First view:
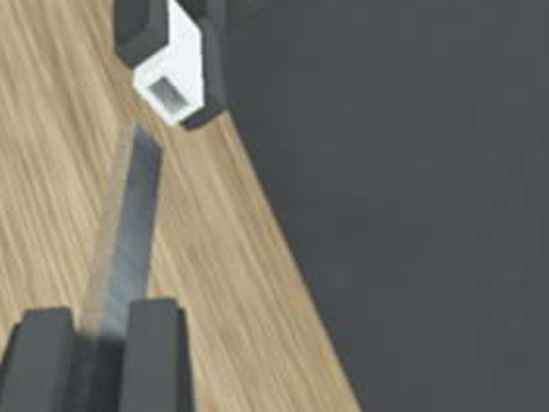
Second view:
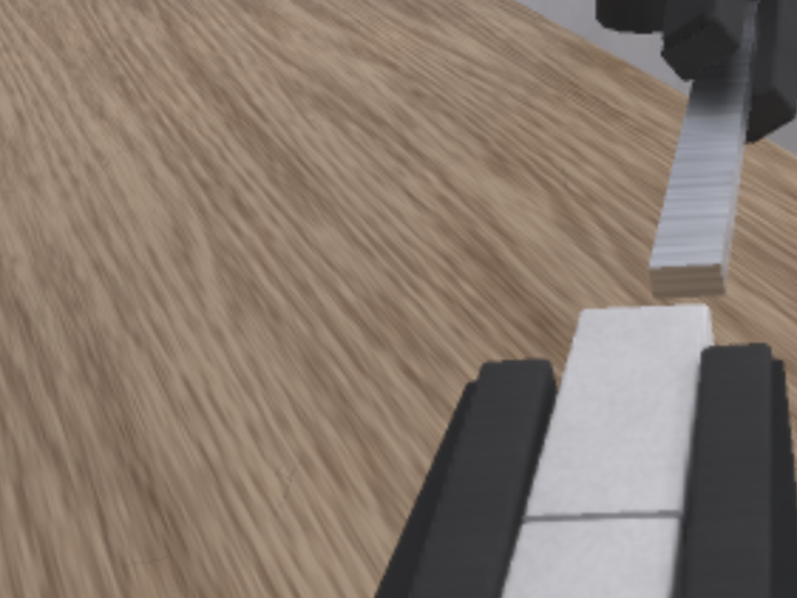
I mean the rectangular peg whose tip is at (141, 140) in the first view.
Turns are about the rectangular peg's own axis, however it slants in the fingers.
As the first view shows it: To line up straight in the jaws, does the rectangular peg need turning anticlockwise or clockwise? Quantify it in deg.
Clockwise, 31 degrees
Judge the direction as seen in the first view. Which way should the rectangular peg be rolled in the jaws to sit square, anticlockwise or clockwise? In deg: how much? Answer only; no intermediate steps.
Clockwise, 31 degrees
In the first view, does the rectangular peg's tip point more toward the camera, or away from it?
Away
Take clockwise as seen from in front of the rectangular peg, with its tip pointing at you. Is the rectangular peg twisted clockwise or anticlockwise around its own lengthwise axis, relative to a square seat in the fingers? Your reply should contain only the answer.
Clockwise
